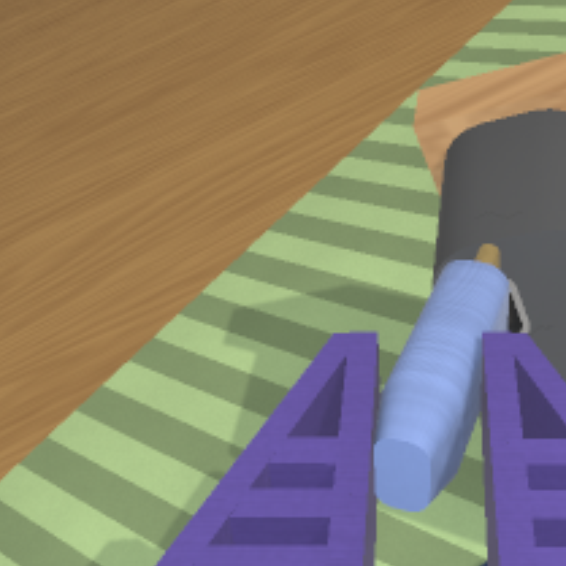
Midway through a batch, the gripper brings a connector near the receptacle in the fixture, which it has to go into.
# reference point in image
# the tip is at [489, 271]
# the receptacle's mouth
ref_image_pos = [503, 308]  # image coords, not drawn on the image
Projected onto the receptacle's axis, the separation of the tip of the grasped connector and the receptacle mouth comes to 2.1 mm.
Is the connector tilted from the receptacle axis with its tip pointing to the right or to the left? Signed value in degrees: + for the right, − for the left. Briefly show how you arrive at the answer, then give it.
Tip at [489, 271]
30 mm back along its center line: [418, 435]
If it were straight, that would be at [482, 464]
The difference has a component of 64.4 px to the left
At about 10.19 px/mm, that's 64.4 / 10.19 = 6.3 mm
Its back end leans asin(6.3 / 30) = 12° that way, so its tip points to the right
Answer: 12
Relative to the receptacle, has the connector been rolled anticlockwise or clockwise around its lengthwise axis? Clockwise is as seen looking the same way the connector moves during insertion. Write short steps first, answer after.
Across its tip, its midline runs from [479, 270] to [499, 273]
Matched to the receptacle, that would run from [479, 272] to [498, 270]
So it's rolled about 18° clockwise
Answer: clockwise
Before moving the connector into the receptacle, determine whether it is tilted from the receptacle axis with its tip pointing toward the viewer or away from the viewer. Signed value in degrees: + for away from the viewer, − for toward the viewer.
6
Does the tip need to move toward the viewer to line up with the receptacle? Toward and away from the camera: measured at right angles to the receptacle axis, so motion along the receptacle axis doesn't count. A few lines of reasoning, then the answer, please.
Tip at [489, 271], receptacle at [503, 308]
Gap along the axis ≈ 2.1 mm
Pushed straight in, it lands at [489, 260]
Its miss has a component of 47.5 px toward the viewer
Scale that way ≈ 6.21 px/mm
Offset = 47.5 / 6.21 = 7.6 mm
Answer: no
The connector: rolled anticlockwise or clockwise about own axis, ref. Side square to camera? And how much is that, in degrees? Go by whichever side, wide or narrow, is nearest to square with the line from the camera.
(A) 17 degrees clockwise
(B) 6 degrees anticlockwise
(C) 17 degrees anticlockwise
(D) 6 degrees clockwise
C
